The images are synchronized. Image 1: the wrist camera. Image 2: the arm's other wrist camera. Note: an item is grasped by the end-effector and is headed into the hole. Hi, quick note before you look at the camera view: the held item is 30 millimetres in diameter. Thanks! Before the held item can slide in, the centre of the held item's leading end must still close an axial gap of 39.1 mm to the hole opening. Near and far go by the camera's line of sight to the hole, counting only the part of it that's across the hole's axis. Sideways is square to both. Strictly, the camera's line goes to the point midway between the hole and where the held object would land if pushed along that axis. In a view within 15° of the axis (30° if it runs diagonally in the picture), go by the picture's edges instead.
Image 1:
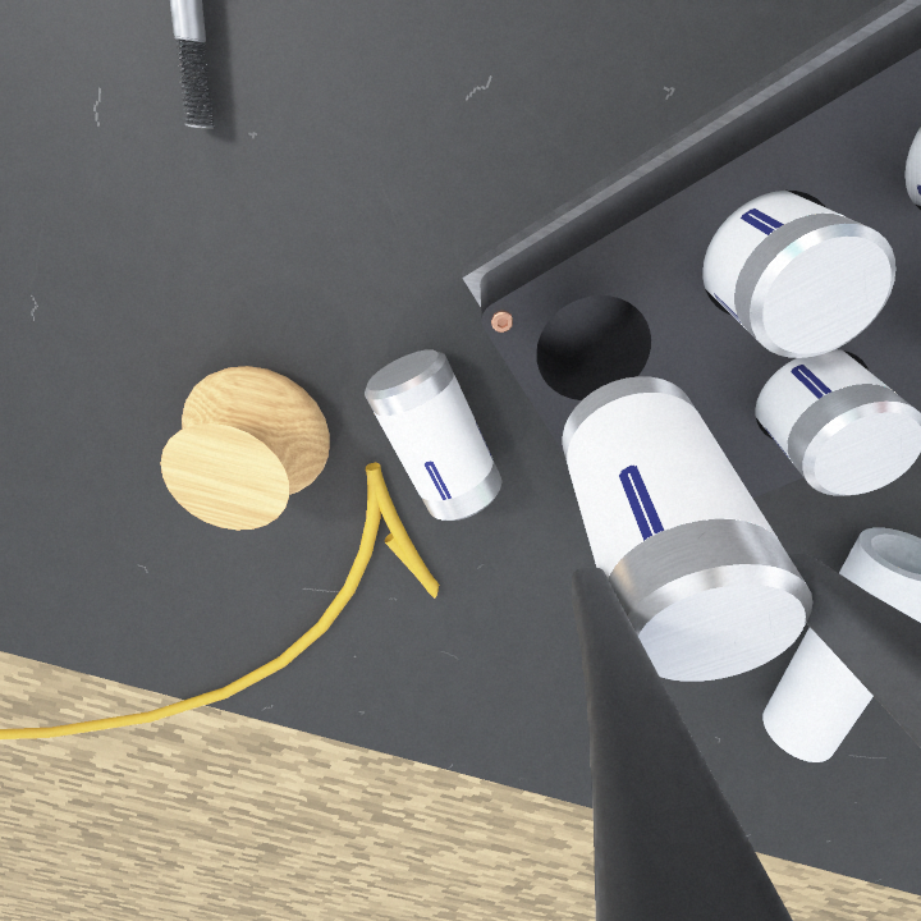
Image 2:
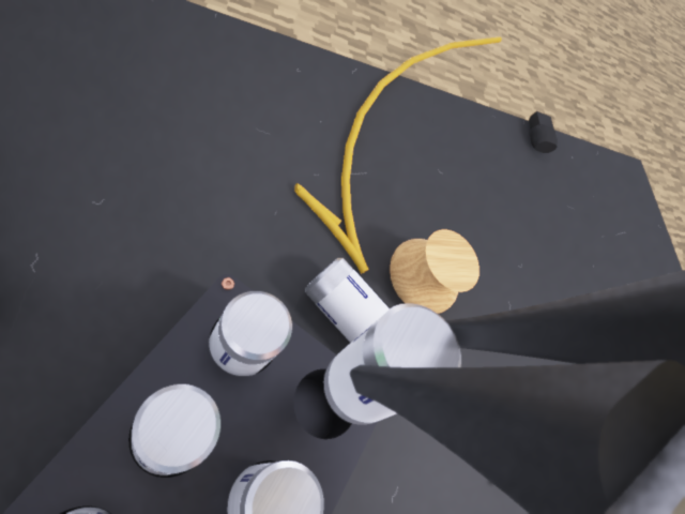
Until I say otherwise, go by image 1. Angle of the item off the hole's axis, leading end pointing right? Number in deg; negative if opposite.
-1

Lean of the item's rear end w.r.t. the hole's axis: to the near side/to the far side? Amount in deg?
5° to the far side
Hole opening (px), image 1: [593, 351]
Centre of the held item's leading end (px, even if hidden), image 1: [625, 428]
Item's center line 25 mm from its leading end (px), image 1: [658, 502]
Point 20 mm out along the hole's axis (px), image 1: [607, 384]
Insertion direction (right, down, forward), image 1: [0.01, -0.58, 0.81]
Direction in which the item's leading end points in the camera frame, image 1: [-0.04, -0.63, 0.77]
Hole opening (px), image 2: [325, 402]
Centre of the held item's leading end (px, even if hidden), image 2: [357, 386]
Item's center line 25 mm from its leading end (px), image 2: [382, 371]
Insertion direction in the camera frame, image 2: [-0.39, 0.41, 0.82]
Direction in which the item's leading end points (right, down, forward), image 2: [-0.32, 0.46, 0.83]
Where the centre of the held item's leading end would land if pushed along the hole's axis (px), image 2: [323, 400]
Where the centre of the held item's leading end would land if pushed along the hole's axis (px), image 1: [594, 355]
